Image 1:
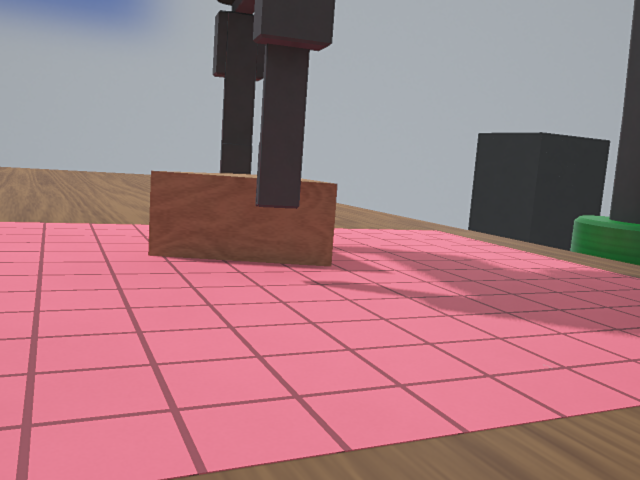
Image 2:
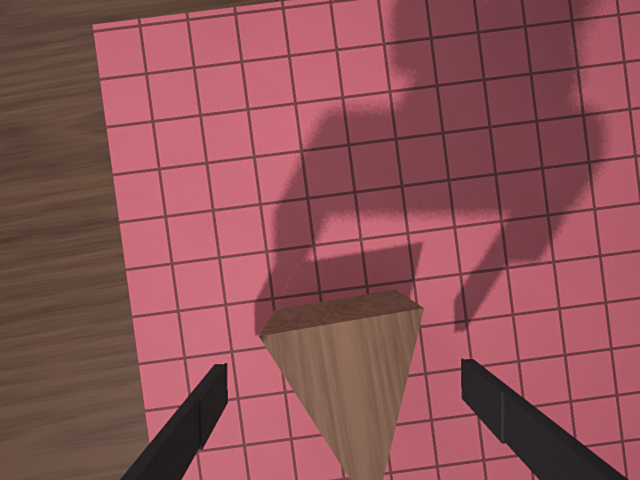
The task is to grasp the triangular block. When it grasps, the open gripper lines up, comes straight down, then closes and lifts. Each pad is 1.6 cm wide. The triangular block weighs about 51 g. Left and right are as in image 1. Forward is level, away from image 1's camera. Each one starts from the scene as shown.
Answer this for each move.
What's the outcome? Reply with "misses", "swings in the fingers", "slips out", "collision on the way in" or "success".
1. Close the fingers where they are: success
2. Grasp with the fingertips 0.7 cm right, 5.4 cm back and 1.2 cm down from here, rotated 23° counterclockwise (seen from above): collision on the way in
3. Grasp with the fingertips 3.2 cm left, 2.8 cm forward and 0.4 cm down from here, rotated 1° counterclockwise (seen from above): collision on the way in
